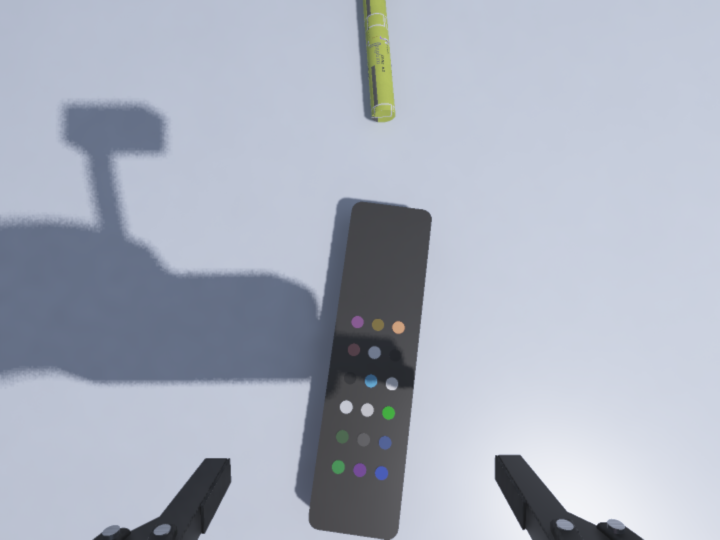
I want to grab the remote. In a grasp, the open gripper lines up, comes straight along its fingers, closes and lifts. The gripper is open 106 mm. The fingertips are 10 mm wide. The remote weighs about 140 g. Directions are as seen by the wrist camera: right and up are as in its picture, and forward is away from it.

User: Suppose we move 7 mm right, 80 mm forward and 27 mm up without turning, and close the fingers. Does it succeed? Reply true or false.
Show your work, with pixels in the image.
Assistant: Open fingertips: (283, 361) and (462, 358)
Their height above the table: 12 mm
Way in: clear.
The fingers overlap it by 9 mm from their tips.
Width at the pads: 51 mm
Once gripped, the pads press on it about 10° from head-on.
Weight: about 140 g
Center of mass: (373, 358)
The pads can hold that.
Answer: true
